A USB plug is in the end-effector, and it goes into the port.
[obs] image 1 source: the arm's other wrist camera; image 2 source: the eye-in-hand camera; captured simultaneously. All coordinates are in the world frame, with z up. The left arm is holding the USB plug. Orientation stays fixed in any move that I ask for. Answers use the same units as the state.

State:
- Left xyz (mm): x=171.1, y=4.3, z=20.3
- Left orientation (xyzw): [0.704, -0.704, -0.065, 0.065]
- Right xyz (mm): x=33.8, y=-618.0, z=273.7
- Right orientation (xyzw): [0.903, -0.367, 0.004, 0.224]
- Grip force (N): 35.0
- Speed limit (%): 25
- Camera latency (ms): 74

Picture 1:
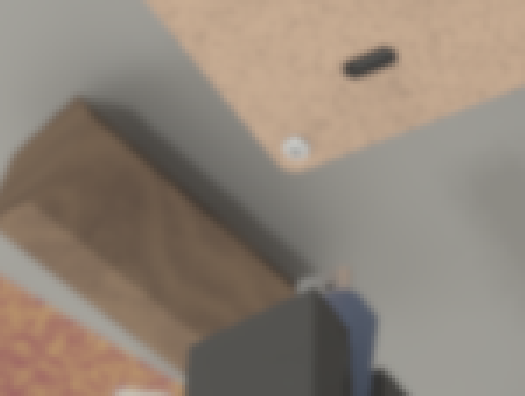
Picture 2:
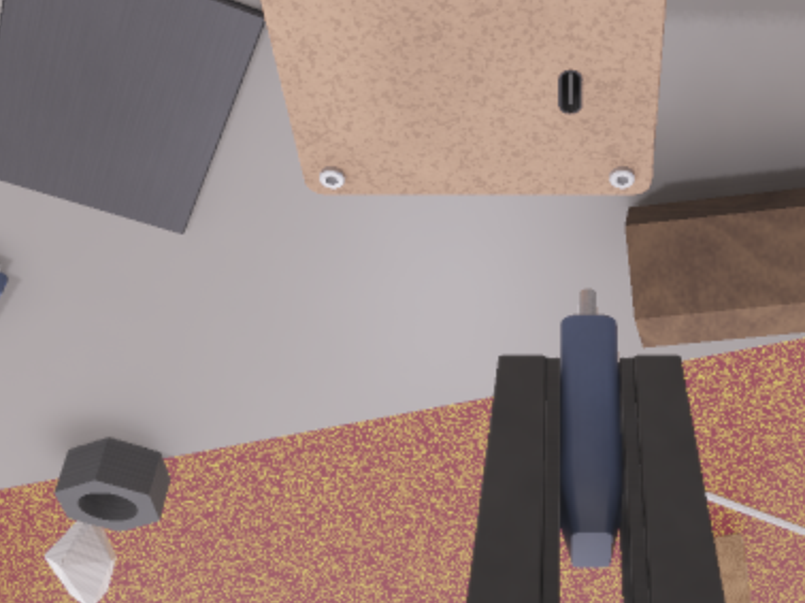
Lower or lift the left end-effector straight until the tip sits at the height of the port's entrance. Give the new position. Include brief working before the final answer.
Now at x=171.1, y=4.3, z=20.3
Move by x=0.0, y=0.0, z=-42.5
x: 171.1 + 0.0 = 171.1
y: 4.3 + 0.0 = 4.3
z: 20.3 - 42.5 = -22.2
=> x=171.1, y=4.3, z=-22.2

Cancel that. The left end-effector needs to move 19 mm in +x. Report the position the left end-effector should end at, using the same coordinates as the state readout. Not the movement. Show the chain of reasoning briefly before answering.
Now at x=171.1, y=4.3, z=20.3
Move by x=19.0, y=0.0, z=0.0
x: 171.1 + 19.0 = 190.1
y: 4.3 + 0.0 = 4.3
z: 20.3 + 0.0 = 20.3
=> x=190.1, y=4.3, z=20.3
